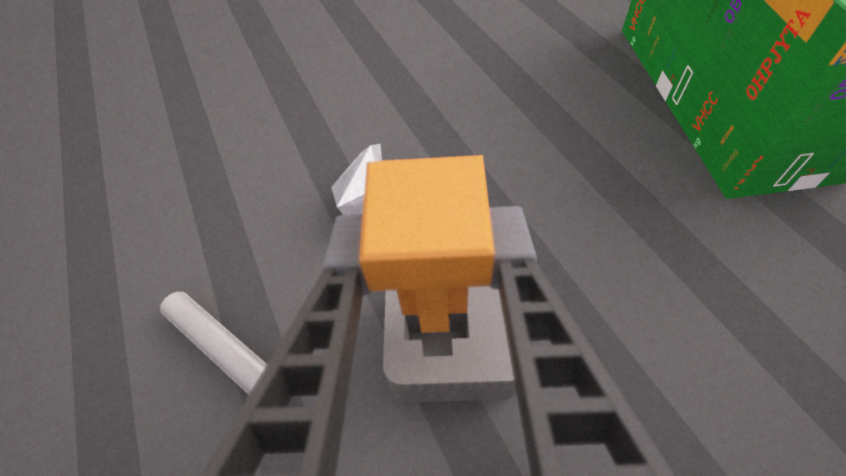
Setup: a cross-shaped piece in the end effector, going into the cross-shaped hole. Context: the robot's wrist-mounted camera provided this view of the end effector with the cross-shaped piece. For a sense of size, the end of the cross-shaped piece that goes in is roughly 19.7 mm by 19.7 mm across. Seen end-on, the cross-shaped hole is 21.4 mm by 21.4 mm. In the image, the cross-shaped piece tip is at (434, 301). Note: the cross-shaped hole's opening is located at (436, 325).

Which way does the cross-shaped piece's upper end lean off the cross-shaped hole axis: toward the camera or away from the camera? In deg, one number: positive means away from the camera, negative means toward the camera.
0
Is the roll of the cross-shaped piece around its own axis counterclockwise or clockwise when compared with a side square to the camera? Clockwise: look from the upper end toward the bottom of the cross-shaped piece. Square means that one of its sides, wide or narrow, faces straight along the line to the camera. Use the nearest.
Clockwise
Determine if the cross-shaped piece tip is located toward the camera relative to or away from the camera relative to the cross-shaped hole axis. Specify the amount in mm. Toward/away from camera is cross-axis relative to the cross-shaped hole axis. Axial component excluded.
1 mm away
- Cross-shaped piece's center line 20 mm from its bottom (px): (431, 268)
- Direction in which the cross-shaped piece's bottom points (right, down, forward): [0.06, 0.56, 0.83]
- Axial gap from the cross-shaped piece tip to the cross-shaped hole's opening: 16 mm
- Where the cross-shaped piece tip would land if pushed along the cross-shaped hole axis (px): (436, 322)
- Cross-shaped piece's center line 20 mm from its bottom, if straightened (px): (431, 268)
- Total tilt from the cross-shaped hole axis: 0 degrees
